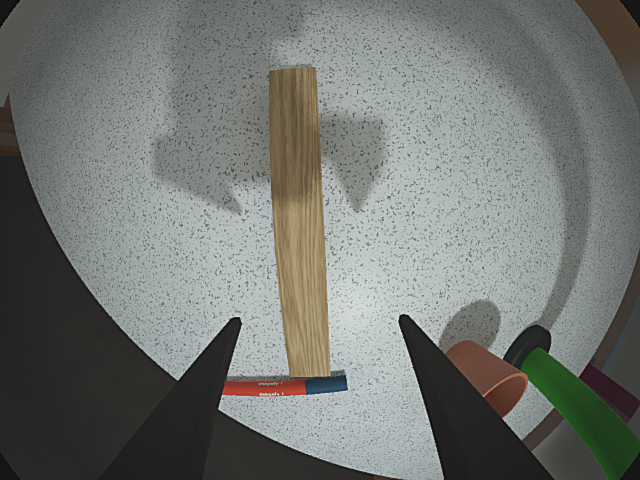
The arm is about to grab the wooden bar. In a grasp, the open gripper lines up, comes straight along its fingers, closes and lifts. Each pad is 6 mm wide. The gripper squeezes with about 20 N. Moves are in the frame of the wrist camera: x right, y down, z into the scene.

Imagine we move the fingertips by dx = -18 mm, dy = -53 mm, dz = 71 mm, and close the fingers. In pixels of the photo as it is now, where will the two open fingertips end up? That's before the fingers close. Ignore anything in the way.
(246, 222) and (346, 220)

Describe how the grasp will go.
It's held firmly, and lifts cleanly.
